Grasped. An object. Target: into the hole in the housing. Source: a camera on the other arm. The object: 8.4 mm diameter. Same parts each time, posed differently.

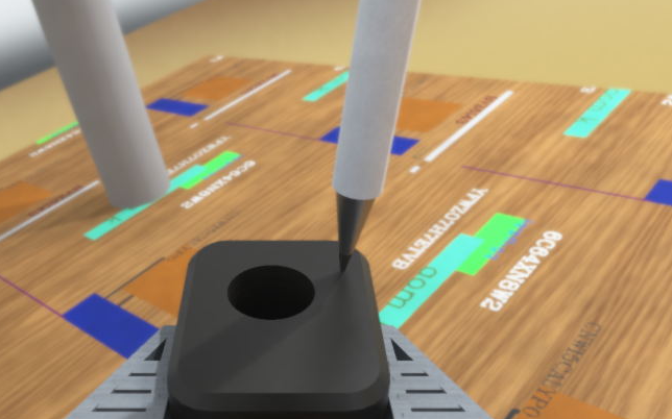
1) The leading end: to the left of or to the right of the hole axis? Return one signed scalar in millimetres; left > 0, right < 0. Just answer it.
-12.4
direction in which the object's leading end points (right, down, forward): [-0.09, 0.83, 0.56]

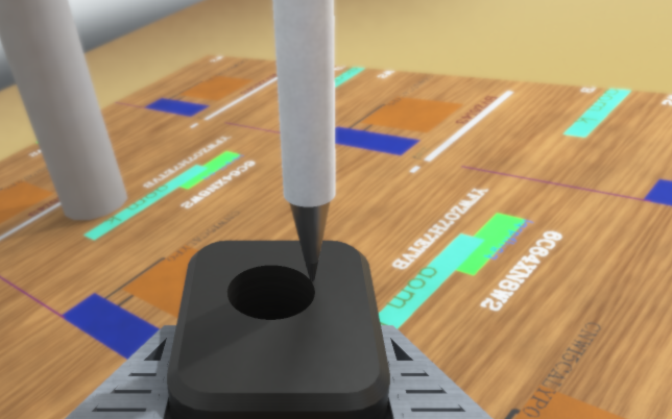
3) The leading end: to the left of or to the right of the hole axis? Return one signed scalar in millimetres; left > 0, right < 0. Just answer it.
-7.2
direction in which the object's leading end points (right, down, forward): [0.05, 0.84, 0.54]
